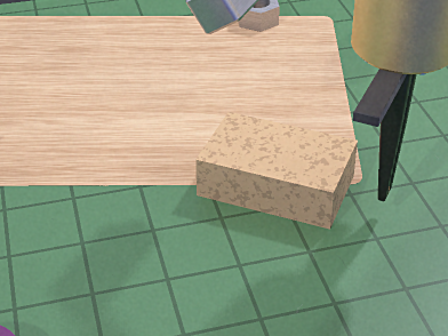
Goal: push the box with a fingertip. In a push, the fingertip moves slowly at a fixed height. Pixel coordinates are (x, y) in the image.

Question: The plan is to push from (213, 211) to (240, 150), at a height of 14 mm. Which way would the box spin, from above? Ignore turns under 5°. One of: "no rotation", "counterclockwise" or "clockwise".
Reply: clockwise
